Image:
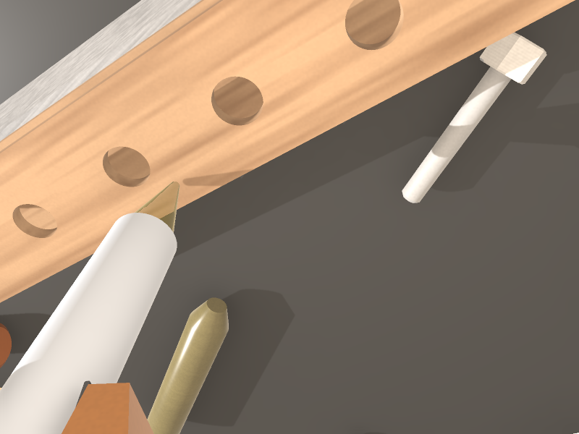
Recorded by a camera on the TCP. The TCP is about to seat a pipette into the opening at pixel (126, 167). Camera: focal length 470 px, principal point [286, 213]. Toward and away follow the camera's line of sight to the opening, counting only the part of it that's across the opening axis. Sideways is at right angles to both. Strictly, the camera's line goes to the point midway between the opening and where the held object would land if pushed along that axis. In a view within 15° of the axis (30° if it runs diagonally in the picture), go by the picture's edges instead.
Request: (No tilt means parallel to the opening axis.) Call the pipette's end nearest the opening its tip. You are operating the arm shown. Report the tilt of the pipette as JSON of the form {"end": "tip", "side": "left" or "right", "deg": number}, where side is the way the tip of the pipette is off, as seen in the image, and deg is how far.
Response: {"end": "tip", "side": "right", "deg": 4.4}

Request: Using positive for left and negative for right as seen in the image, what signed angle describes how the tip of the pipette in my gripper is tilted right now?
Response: -4.4°

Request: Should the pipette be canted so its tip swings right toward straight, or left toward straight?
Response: Left

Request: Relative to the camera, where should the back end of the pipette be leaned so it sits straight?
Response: Away from the camera

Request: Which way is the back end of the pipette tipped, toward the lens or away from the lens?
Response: Toward the lens

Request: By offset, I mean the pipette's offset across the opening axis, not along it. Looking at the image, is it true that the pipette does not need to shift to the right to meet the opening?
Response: Yes

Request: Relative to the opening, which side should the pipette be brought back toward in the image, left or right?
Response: Left
